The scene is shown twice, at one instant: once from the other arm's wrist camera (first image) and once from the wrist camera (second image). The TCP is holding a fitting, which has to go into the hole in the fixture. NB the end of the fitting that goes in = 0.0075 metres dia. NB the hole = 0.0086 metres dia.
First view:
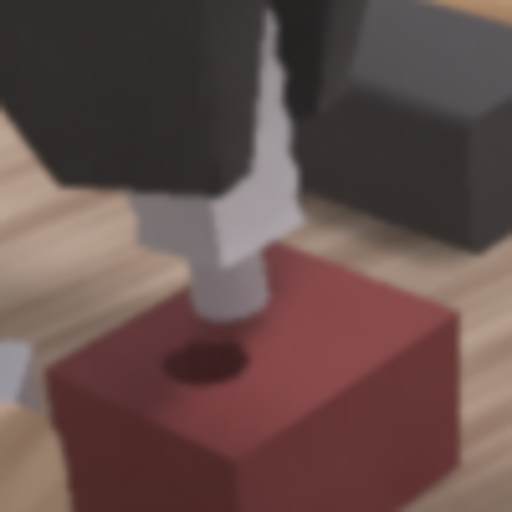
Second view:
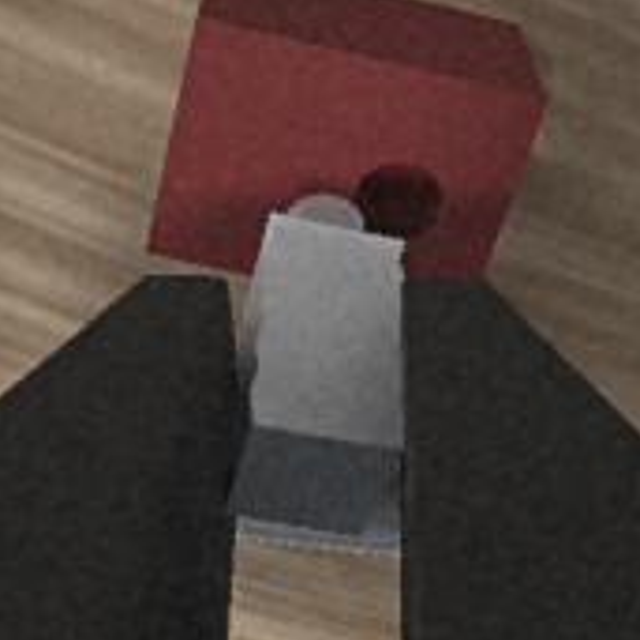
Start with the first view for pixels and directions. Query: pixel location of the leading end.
(231, 303)

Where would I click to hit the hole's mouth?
(206, 361)

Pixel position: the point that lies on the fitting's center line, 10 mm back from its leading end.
(216, 213)

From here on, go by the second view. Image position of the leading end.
(323, 224)

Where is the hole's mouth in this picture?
(397, 202)

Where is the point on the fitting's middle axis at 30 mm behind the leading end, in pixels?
(311, 474)

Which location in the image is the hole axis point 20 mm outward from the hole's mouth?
(410, 328)

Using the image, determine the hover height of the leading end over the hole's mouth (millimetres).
2.6 mm

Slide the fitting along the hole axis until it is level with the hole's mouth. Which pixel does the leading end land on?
(324, 209)

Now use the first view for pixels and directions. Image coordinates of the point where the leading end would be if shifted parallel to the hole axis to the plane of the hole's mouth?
(233, 325)

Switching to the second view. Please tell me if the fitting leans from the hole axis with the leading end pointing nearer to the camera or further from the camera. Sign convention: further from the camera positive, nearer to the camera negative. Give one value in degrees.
-7

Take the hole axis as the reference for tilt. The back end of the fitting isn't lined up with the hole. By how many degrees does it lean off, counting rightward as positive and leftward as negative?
-2°

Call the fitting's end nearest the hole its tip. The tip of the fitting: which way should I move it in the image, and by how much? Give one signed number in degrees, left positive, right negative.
2°
